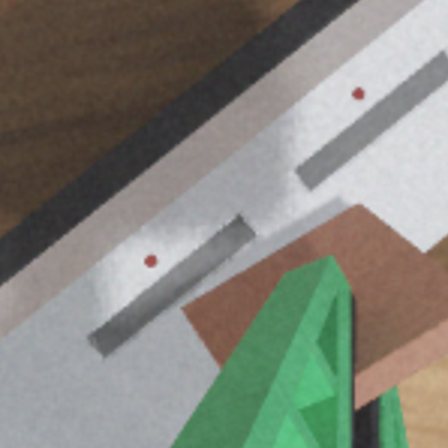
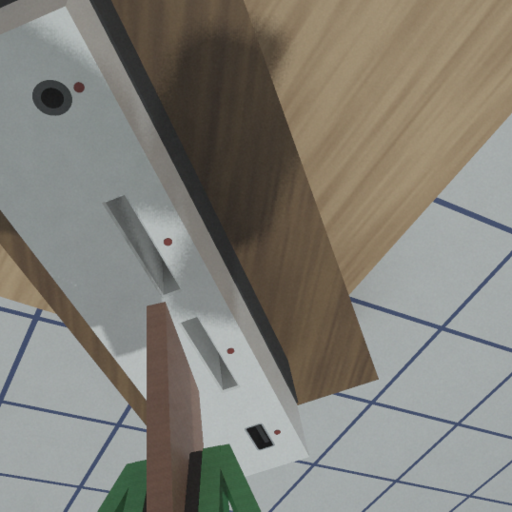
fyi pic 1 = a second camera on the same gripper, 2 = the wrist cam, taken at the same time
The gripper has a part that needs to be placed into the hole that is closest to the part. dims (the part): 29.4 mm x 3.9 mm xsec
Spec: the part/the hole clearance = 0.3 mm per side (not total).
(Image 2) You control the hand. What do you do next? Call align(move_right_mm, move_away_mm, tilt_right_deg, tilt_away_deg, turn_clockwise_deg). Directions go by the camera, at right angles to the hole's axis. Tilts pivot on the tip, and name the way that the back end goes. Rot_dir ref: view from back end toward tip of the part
align(-5.9, -12.5, 0, 0, -9)
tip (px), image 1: [276, 265]
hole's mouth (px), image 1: [173, 287]
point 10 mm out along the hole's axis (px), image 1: [187, 307]
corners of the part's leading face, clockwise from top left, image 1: [180, 307], [358, 201], [370, 224], [193, 329]
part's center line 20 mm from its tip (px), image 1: [318, 309]
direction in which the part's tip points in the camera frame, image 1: [-0.34, -0.30, 0.89]
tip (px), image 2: [174, 350]
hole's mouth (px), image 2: [145, 249]
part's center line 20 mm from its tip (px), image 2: [178, 430]
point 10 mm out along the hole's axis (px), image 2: [145, 279]
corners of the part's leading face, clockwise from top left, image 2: [146, 305], [165, 300], [199, 390], [182, 394]
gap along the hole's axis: 19.4 mm
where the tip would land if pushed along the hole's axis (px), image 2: [171, 289]
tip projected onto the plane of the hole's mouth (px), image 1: [242, 228]
